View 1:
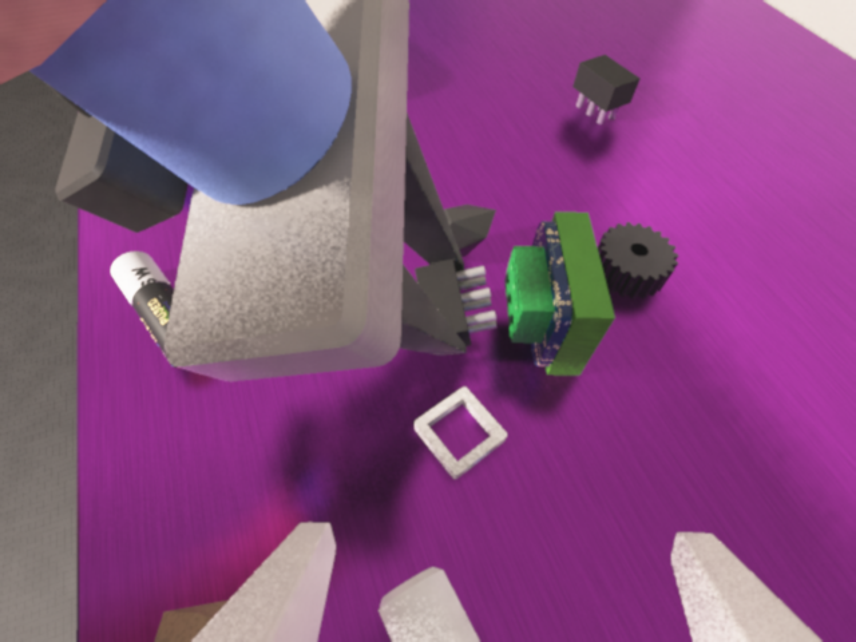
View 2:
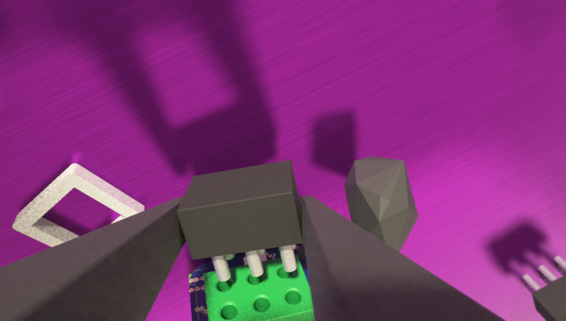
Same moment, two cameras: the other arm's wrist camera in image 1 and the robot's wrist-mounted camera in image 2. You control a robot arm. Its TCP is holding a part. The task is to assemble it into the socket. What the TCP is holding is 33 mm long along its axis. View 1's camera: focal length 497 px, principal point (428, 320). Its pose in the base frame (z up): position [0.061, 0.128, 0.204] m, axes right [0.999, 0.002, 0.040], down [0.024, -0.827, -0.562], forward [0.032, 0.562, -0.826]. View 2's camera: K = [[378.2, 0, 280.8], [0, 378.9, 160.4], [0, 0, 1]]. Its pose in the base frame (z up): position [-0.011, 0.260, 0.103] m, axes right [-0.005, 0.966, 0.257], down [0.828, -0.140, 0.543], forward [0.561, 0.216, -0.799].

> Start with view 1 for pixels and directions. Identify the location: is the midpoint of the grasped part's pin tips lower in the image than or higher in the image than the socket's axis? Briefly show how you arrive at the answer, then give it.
Leading end at (490, 297), socket at (512, 294)
Gap along the axis ≈ 10.0 mm
Pushed straight in, it lands at (510, 297)
Its miss has a component of 3.6 px toward the bottom of the picture
Scale that way ≈ 2.04 px/mm
Offset = 3.6 / 2.04 = 1.8 mm
Answer: Lower
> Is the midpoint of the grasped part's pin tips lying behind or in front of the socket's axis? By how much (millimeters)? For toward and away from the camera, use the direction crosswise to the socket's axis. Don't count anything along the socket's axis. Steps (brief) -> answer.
View 1: leading end at (490, 297), socket at (512, 294)
View 2: leading end at (258, 261), socket at (258, 289)
Let g be the gap along the axis, d the offset away from view 1's camera, and s the offset downward in view 1
s ≈ 1.8 mm
In view 1 it looks 10.7 mm out along the axis: 0.98 g + 0.2 d = 10.7
In view 2 it looks 9.9 mm out along the axis: 0.6 g + 0.71 d + 0.37 s = 9.9
Solving: g = 10.0 mm, d = 4.6 mm
Answer: Behind, 4.6 mm
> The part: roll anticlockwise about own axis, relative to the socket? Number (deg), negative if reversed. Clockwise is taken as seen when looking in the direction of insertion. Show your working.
Across its leading end, its midline runs from (484, 272) to (496, 322)
Matched to the socket, that would run from (484, 276) to (495, 319)
So it's rolled about 14° clockwise
Answer: -14
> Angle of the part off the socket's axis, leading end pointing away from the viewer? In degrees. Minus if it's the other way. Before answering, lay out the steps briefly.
If it were straight, the part would be seen about 81° from end-on
It's seen about 87° from end-on
Its back end leans 87 - 81 = 6° away from the viewer, so its leading end points toward the viewer
Answer: -6
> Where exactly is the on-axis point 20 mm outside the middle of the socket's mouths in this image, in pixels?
(471, 293)
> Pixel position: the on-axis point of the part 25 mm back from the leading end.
(440, 308)
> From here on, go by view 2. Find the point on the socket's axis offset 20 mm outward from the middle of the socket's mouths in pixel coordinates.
(256, 253)
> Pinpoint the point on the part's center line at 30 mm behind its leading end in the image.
(240, 191)
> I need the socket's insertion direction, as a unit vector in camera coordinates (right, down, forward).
[0.00, 0.83, 0.56]
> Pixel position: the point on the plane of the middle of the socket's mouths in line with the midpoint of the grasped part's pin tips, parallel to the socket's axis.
(259, 279)
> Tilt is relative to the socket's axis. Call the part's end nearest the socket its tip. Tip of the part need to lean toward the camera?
No
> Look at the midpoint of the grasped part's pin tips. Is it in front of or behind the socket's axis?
Behind
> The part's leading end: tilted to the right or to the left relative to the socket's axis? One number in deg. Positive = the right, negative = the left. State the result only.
10
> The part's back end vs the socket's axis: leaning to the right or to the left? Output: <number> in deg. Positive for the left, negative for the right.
10
